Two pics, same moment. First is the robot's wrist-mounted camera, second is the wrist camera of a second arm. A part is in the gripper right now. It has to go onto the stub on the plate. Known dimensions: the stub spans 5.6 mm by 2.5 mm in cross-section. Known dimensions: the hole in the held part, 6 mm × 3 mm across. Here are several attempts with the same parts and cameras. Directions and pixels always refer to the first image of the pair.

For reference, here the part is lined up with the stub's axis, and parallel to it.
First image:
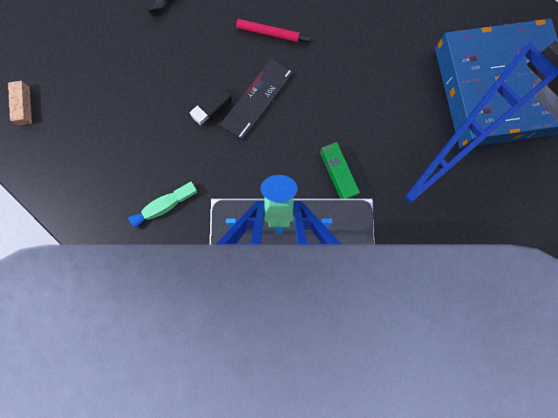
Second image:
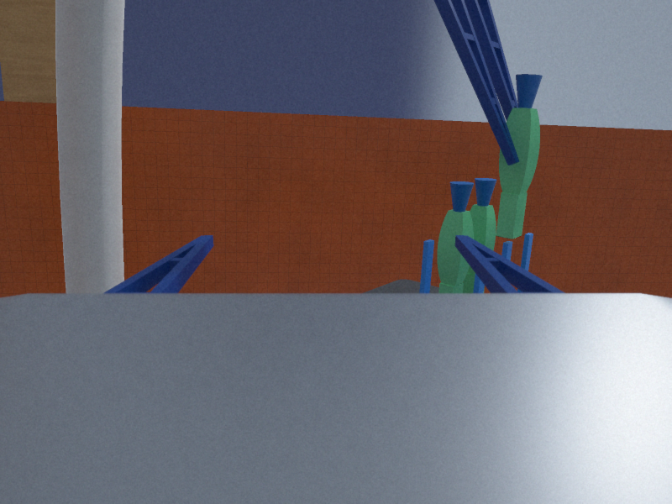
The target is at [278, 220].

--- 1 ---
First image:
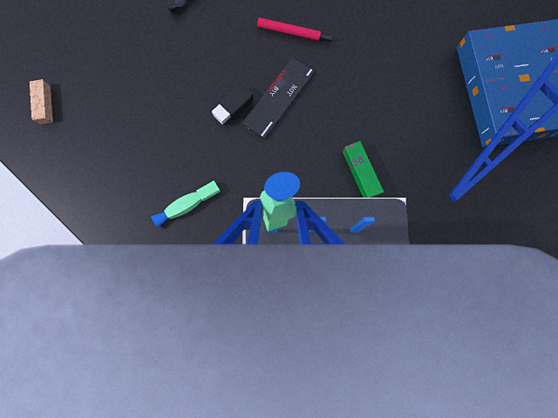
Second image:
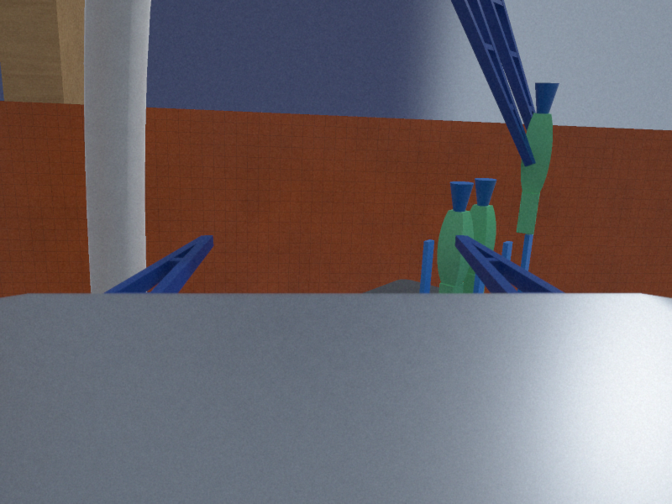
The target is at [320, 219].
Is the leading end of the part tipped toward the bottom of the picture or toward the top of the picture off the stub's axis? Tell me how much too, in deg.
Down, 2°
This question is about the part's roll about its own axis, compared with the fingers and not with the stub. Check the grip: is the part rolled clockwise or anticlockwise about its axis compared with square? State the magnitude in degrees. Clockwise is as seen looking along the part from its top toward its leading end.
Anticlockwise, 18°
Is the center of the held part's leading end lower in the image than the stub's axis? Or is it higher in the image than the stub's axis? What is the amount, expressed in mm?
Lower, 1.6 mm
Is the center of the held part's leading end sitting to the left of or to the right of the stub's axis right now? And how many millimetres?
Left, 26.6 mm

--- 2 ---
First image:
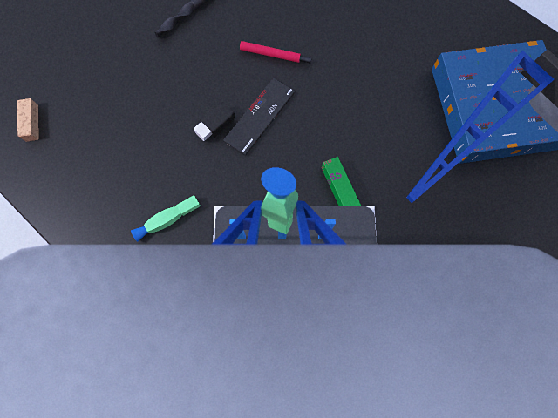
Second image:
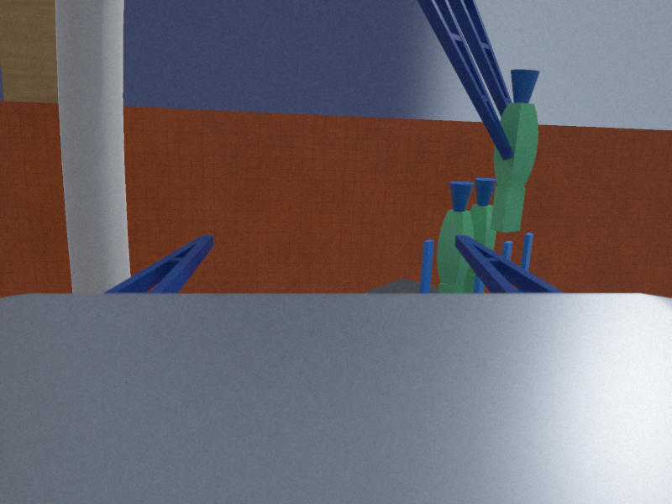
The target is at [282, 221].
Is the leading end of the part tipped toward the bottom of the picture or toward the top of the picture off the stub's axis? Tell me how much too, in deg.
0°
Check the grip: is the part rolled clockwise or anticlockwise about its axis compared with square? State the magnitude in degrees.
Clockwise, 24°
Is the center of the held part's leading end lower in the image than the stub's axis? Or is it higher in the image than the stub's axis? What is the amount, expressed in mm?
Lower, 2.8 mm
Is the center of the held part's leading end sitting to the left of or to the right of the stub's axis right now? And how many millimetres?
Left, 1.3 mm

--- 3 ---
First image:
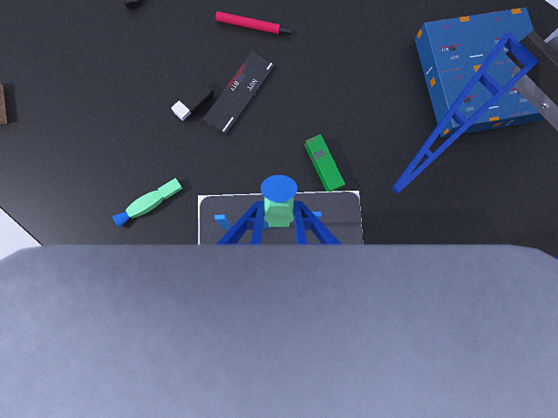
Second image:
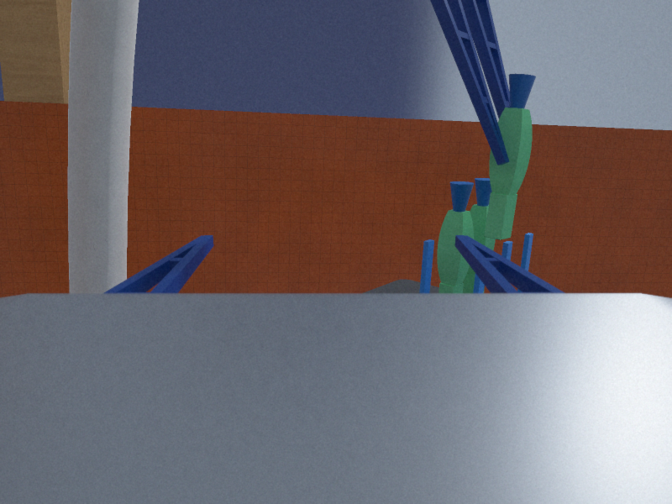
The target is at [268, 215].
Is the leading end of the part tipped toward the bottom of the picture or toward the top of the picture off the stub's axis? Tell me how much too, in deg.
Down, 1°
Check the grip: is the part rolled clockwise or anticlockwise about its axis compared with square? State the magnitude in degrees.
0°
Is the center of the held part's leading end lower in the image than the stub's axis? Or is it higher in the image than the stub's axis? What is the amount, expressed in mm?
Lower, 3.0 mm
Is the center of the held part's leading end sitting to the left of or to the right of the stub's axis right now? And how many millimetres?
Right, 6.1 mm

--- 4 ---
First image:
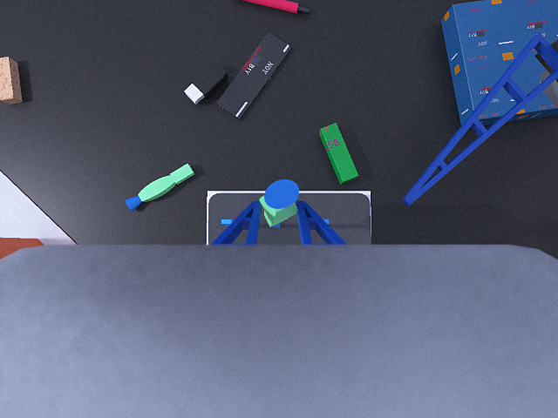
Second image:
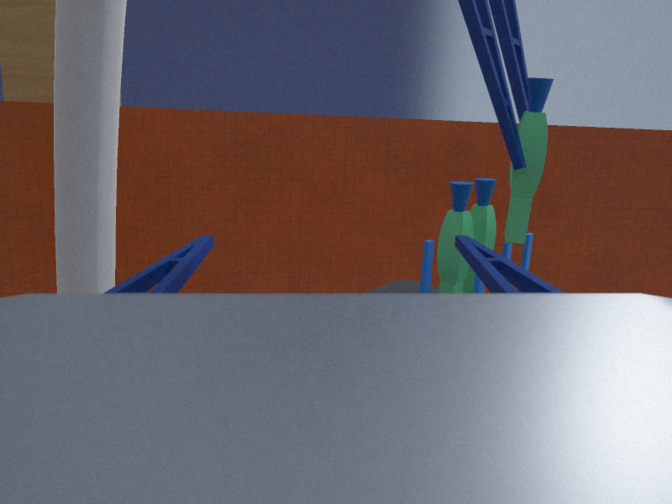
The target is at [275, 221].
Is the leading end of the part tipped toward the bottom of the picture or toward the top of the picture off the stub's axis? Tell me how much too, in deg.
Down, 3°
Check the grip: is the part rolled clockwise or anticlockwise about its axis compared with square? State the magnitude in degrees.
Anticlockwise, 27°
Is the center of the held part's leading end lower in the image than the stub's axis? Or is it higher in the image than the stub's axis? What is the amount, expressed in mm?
Higher, 3.1 mm
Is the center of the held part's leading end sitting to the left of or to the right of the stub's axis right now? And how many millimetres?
Right, 0.5 mm

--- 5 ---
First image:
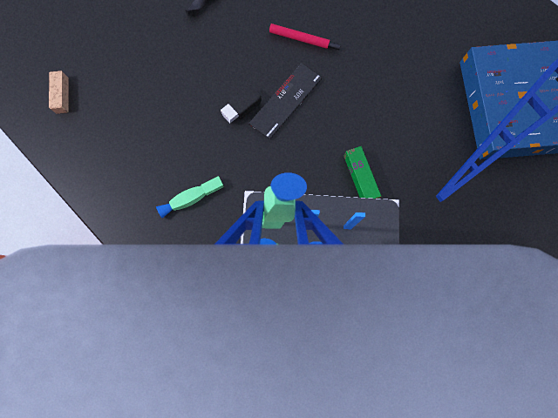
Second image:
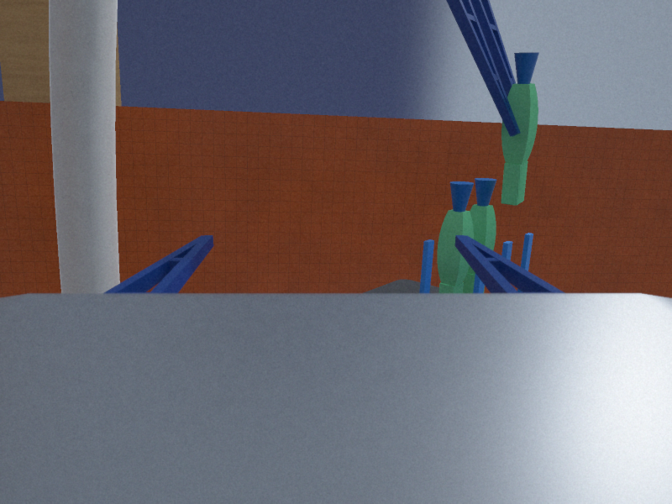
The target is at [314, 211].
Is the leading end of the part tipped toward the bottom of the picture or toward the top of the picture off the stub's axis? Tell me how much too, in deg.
0°
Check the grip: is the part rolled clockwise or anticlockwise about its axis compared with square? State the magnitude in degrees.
0°
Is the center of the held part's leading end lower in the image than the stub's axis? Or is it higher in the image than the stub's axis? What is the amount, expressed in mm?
Lower, 8.8 mm
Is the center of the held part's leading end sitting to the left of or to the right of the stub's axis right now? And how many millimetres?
Left, 27.1 mm
